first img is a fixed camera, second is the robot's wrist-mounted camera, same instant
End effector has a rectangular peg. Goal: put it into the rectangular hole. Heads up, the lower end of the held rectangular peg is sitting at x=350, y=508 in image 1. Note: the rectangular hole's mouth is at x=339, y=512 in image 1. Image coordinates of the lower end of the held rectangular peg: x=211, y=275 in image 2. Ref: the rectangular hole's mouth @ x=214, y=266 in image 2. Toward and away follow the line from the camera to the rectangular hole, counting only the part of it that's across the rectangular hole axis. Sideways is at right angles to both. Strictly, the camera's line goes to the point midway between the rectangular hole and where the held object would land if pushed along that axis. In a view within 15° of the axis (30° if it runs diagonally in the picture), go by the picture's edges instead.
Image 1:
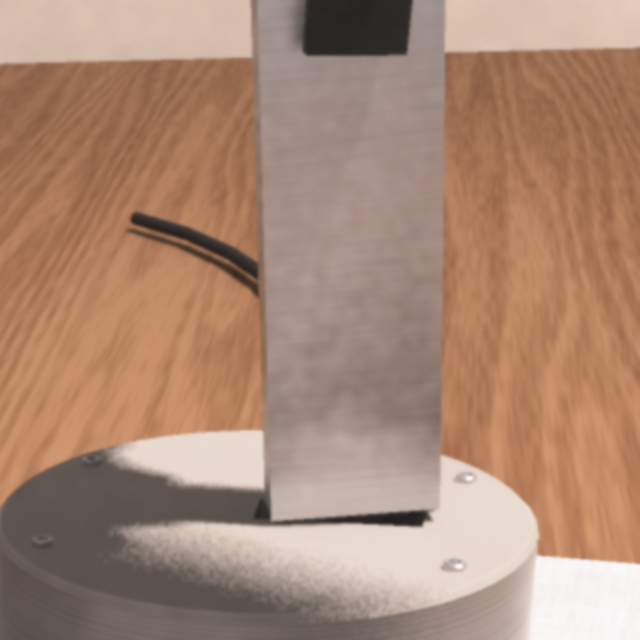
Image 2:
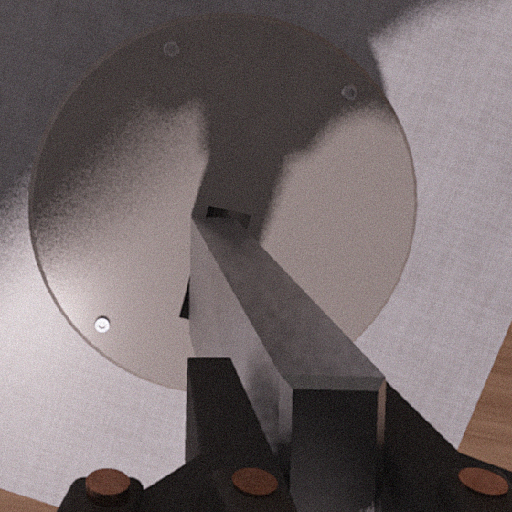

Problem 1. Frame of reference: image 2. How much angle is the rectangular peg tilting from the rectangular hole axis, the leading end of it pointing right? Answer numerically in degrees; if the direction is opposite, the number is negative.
+0.7
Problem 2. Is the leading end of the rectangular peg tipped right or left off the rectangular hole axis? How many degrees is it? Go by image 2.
Right, 0.7°
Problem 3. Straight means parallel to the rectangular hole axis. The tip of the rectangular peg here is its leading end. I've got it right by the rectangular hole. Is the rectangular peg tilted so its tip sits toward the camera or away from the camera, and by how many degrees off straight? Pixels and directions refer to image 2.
Tip away from the camera, 3.7°
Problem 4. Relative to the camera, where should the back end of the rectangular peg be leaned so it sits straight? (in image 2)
Away from the camera
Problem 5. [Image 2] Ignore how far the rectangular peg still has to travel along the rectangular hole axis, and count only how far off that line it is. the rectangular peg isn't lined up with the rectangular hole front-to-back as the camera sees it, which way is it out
back, away from the camera
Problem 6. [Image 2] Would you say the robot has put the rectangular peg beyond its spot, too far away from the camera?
Yes
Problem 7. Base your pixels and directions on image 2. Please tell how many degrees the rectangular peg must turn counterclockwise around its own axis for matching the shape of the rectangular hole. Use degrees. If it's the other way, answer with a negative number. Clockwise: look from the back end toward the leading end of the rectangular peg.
-13.5
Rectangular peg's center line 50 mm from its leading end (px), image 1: x=348, y=270
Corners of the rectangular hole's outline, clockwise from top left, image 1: x=260, y=498, x=426, y=506, x=422, y=527, x=252, y=518
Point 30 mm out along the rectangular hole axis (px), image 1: x=344, y=370
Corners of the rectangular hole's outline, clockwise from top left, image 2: x=208, y=205, x=250, y=215, x=220, y=327, x=178, y=317
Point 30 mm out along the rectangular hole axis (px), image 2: x=234, y=300
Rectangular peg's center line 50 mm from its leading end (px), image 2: x=237, y=329
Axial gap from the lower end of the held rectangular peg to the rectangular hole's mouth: 1.1 mm
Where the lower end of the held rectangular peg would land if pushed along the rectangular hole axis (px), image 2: x=210, y=273
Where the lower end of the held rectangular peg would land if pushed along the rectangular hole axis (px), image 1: x=350, y=514
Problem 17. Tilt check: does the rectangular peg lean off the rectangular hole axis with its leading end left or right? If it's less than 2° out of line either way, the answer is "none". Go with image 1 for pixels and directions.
Right
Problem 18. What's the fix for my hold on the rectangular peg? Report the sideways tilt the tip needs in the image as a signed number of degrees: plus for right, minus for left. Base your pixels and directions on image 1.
-2.5°
